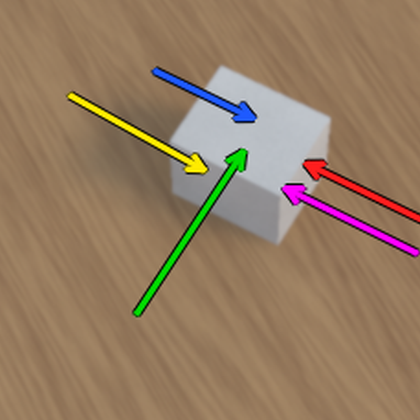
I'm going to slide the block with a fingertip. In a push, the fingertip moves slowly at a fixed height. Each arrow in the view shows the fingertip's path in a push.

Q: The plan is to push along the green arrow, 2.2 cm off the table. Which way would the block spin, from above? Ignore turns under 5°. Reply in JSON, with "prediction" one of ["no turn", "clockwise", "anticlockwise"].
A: {"prediction": "no turn"}
